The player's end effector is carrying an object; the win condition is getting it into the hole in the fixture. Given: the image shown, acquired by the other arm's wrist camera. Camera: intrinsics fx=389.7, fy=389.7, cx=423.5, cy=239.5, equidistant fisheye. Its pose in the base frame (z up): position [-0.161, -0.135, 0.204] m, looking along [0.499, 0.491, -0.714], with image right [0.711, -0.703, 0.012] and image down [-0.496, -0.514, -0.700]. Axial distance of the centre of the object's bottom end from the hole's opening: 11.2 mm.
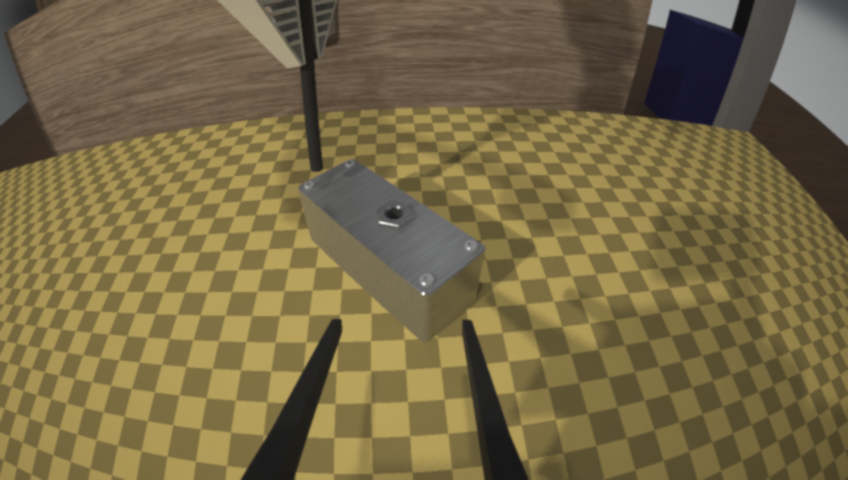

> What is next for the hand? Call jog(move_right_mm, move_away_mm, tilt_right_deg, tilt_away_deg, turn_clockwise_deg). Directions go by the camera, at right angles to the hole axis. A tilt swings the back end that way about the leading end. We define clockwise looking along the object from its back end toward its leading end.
jog(34.4, -28.3, -3, -5, 0)

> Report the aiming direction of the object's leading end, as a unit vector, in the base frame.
[-0.09, -0.04, -1.00]

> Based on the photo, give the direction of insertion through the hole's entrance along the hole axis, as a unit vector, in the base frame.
[0.00, 0.00, -1.00]

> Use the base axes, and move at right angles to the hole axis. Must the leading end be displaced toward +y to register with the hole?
No

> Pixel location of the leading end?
x=316, y=168

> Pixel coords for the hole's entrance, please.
x=394, y=212

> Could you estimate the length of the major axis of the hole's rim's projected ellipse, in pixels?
18 px

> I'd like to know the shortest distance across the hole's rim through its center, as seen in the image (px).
12 px

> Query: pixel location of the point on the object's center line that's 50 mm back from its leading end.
x=307, y=72

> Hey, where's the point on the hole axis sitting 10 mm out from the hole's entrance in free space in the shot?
x=393, y=195

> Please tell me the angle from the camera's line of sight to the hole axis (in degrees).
48.6 degrees

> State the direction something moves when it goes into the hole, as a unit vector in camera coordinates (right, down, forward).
[-0.01, 0.70, 0.71]

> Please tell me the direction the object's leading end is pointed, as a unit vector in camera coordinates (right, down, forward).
[-0.05, 0.76, 0.65]

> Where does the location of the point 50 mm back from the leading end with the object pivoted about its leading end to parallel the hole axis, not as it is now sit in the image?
x=300, y=75

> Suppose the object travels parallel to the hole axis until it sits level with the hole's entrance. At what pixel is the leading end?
x=320, y=186
